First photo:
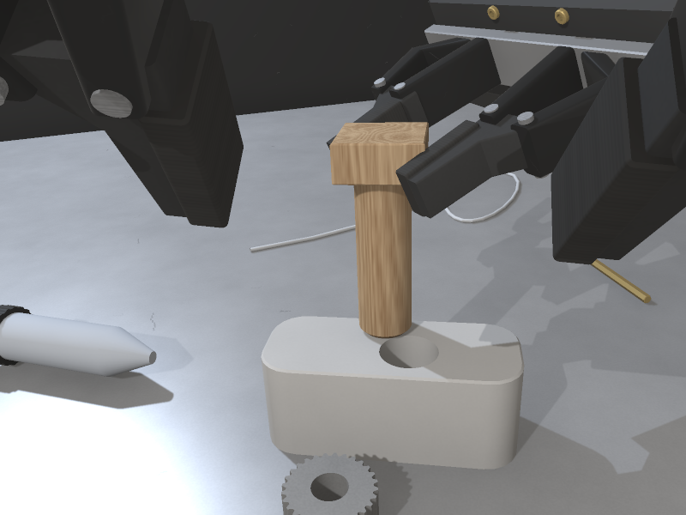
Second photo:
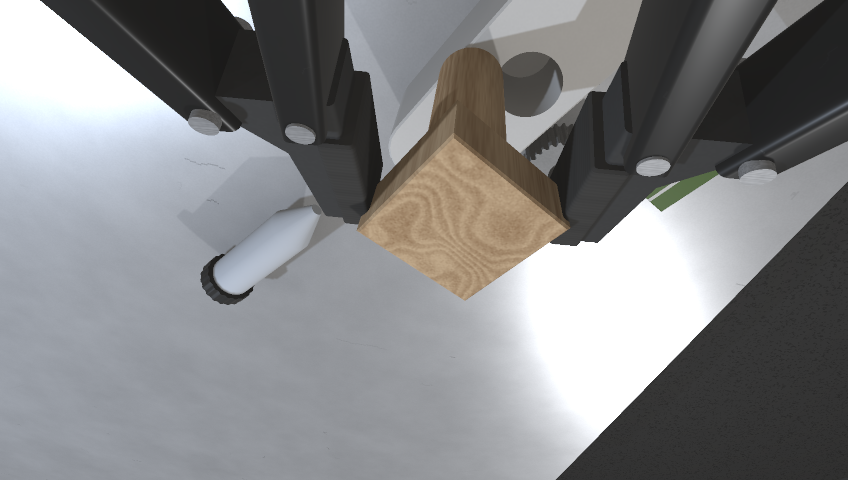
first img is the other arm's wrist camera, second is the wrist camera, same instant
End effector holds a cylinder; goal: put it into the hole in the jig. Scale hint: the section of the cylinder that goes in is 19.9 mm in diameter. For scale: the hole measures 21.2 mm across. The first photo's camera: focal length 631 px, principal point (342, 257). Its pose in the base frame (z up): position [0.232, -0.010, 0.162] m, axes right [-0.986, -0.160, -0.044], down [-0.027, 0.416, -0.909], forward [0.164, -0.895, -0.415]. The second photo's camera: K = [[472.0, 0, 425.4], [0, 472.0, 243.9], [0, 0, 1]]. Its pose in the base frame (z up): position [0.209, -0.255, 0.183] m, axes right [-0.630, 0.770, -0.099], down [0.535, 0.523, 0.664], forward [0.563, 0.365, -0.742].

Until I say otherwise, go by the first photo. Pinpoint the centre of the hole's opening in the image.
(408, 351)

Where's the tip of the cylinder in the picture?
(385, 327)

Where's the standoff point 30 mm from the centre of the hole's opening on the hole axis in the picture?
(408, 275)

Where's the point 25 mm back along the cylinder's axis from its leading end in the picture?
(384, 268)

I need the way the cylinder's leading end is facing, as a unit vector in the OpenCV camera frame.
[0.04, 0.91, 0.41]

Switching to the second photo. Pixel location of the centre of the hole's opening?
(528, 86)

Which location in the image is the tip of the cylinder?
(470, 77)

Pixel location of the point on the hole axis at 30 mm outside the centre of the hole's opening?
(535, 132)

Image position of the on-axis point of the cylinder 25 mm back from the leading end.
(468, 113)

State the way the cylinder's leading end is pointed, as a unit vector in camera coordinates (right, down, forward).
[0.10, -0.66, 0.74]

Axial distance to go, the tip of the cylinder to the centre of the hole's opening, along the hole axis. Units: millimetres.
0.2 mm

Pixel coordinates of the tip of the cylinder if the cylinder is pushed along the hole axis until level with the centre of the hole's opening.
(470, 77)

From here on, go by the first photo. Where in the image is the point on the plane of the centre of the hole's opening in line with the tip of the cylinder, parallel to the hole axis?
(385, 327)

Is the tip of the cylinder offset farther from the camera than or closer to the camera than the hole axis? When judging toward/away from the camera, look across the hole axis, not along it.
Farther

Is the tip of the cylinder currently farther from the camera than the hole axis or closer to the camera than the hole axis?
Farther
